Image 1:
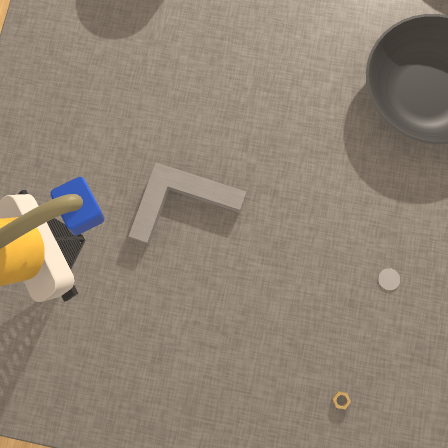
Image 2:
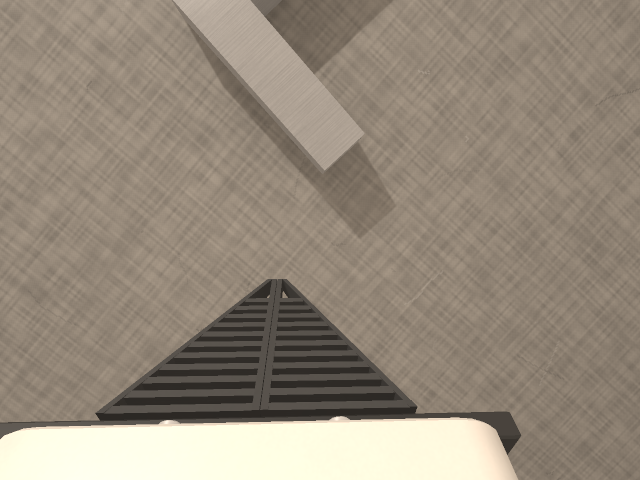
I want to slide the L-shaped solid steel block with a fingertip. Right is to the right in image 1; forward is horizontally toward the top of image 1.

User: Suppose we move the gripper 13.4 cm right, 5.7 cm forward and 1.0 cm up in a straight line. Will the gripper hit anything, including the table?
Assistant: No
